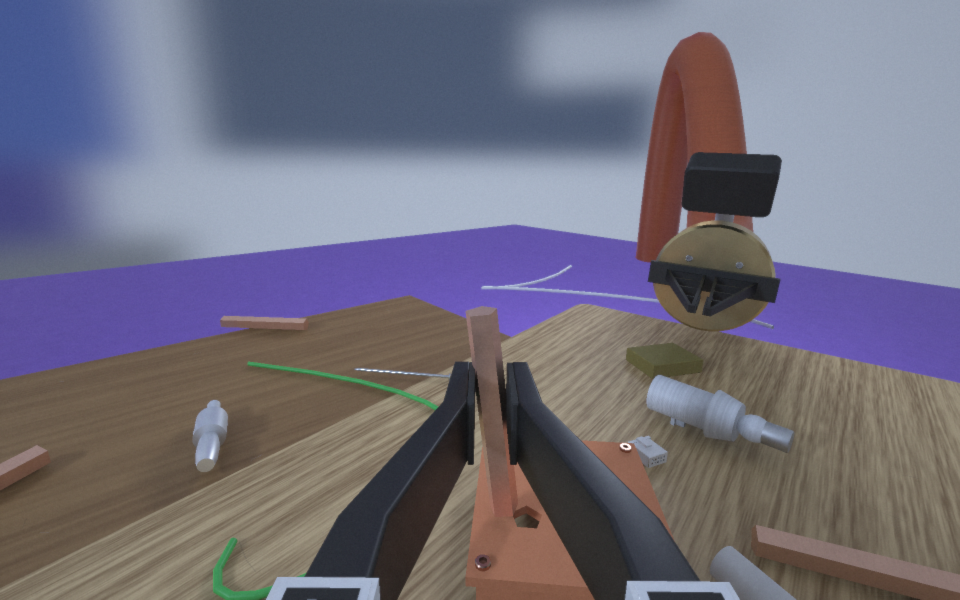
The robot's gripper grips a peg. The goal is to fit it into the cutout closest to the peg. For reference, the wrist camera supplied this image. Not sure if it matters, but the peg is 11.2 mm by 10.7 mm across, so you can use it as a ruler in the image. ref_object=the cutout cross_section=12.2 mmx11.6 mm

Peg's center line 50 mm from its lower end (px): (490, 392)
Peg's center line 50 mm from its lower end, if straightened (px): (507, 392)
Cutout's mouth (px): (526, 517)
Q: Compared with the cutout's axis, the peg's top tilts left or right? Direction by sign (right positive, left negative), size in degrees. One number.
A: -7
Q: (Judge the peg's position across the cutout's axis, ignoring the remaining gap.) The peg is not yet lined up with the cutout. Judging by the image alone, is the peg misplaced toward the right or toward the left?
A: Toward the left
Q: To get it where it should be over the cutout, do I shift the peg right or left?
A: right
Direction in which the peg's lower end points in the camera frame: [0.11, 0.96, 0.24]
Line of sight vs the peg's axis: 49°
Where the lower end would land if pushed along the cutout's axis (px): (503, 515)
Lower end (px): (504, 507)
